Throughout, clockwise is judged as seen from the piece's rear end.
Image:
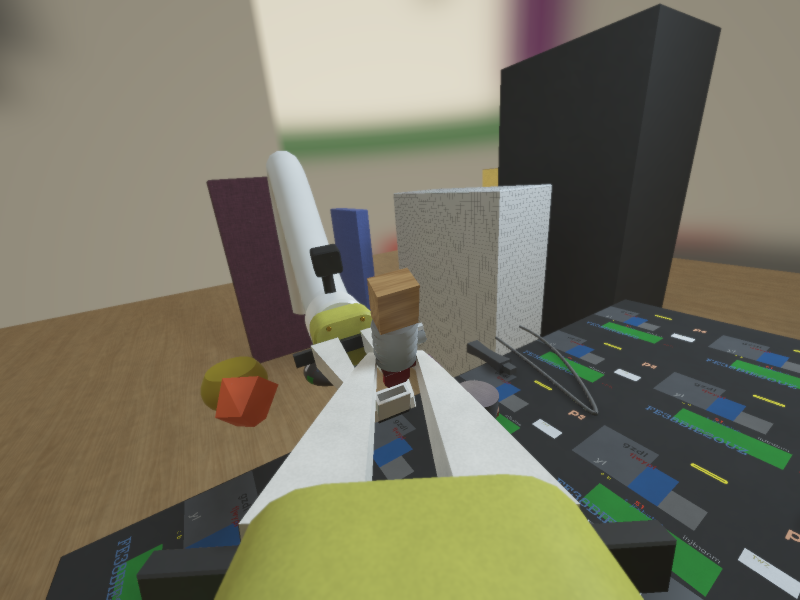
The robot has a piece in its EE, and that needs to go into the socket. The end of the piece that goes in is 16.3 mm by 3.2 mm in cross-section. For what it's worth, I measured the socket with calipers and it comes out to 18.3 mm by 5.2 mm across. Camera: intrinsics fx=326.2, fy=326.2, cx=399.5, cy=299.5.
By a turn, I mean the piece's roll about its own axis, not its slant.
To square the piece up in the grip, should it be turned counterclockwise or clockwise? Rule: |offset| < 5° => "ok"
Clockwise
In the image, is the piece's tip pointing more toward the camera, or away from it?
Away
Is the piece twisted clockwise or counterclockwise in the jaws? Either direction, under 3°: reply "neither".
Counterclockwise
